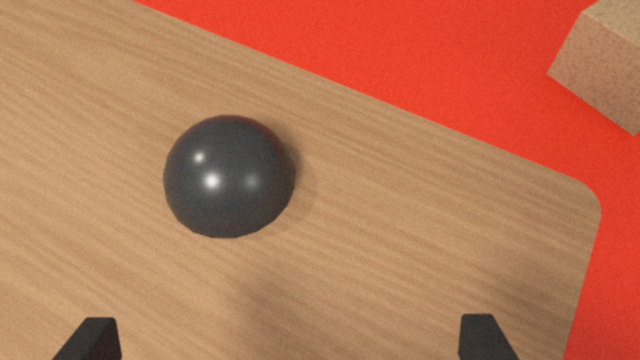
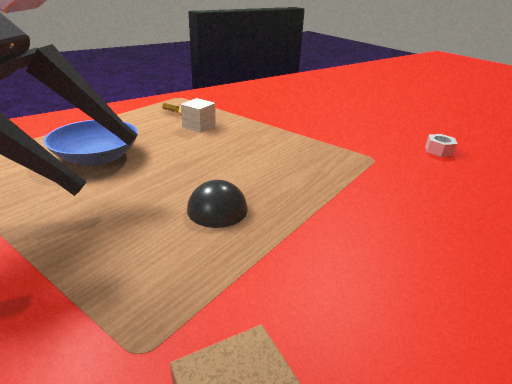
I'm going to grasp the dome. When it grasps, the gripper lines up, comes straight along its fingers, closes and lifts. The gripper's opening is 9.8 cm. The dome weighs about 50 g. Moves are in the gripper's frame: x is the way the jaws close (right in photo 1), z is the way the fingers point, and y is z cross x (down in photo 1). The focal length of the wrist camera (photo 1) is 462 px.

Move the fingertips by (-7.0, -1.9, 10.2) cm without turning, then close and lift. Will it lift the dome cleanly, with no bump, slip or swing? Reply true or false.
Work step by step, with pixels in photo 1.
Open fingertips: (57, 173) and (258, 171)
Their height above the table: 1.8 cm
Way in: a finger hits the dome at (257, 190).
Answer: false
